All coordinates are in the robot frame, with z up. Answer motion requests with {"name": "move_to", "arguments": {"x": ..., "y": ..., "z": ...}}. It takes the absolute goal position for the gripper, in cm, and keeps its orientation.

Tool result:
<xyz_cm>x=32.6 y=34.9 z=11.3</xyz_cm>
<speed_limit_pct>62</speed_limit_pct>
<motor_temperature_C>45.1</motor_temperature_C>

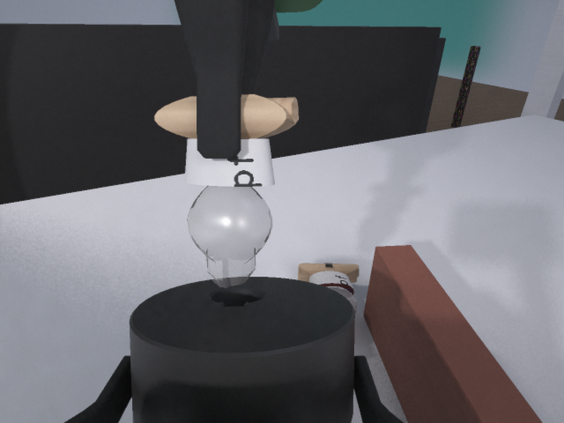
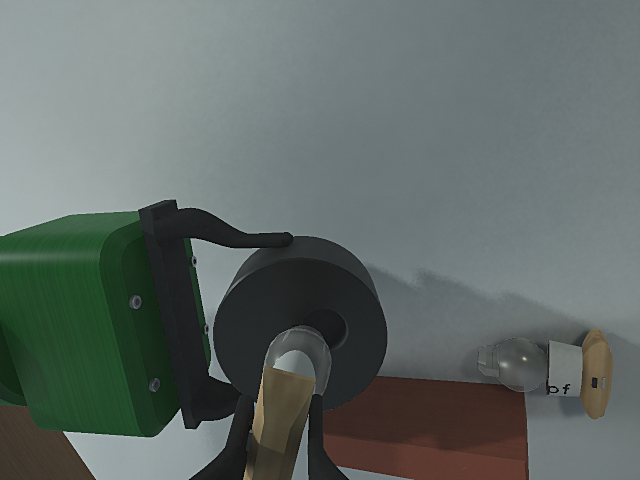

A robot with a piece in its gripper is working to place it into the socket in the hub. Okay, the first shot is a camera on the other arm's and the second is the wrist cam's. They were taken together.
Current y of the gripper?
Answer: 34.9
